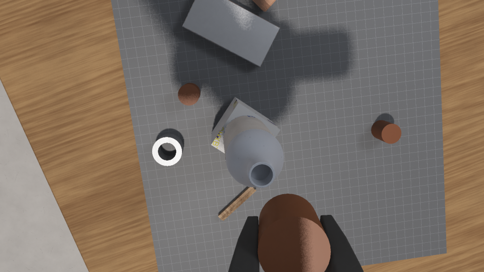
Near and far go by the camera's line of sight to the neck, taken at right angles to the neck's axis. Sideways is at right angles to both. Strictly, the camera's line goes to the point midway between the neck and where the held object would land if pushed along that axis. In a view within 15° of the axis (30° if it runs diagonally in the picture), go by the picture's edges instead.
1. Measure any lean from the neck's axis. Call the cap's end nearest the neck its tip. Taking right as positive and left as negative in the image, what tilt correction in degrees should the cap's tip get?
-4°

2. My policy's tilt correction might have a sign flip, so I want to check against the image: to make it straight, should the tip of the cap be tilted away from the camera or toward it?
The tip should be tilted toward the camera.

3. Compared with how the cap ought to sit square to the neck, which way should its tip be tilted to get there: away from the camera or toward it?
Toward it

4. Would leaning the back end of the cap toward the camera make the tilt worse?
Yes

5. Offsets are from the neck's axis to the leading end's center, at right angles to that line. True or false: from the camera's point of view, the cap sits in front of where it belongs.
True

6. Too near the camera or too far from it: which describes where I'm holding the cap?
Too near the camera.
